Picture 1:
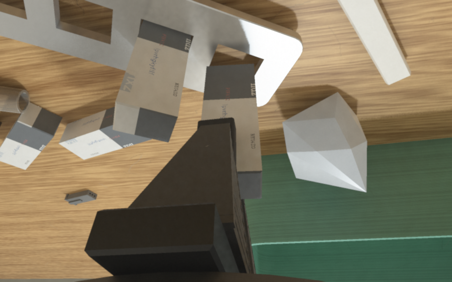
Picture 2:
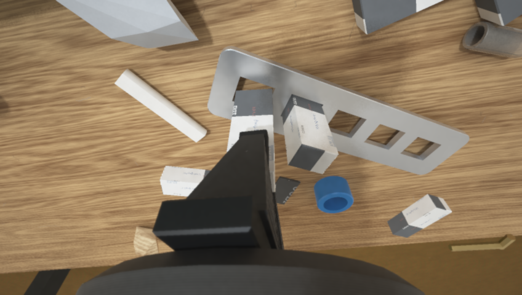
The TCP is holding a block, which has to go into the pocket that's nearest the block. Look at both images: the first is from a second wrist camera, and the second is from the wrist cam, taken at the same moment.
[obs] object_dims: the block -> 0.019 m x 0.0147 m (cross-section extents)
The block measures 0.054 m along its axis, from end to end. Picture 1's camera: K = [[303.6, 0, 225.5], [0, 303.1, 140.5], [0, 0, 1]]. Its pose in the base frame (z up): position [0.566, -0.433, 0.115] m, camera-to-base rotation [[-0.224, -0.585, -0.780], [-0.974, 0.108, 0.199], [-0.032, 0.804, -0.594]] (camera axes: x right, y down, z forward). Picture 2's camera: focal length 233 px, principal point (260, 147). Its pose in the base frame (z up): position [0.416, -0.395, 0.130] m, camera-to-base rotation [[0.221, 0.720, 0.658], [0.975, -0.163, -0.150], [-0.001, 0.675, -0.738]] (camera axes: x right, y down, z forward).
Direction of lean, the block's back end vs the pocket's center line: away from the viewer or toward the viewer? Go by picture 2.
away
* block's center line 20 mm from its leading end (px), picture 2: (253, 125)
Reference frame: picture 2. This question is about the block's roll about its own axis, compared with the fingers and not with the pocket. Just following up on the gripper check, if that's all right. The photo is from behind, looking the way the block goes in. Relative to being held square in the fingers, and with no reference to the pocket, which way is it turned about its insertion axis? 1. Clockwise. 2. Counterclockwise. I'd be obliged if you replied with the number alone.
1
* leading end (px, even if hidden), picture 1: (231, 79)
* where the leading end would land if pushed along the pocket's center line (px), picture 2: (255, 93)
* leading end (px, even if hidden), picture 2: (255, 100)
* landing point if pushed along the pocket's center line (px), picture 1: (231, 67)
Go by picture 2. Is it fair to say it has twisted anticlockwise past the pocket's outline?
Yes
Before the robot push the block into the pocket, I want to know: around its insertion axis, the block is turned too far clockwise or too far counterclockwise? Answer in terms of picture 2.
Too far counterclockwise
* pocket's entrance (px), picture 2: (253, 94)
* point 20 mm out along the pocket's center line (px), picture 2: (252, 114)
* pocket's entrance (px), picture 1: (234, 66)
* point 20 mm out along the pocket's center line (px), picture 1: (233, 99)
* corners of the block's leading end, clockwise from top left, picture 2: (237, 90), (271, 89), (272, 109), (240, 111)
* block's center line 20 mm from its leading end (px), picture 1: (230, 111)
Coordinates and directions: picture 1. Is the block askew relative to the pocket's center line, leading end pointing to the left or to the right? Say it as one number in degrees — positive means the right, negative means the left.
-0.9
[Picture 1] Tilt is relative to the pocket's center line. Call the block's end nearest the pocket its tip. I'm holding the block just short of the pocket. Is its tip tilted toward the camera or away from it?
Away from the camera.
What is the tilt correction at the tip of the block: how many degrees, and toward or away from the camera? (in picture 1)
5.5° toward the camera
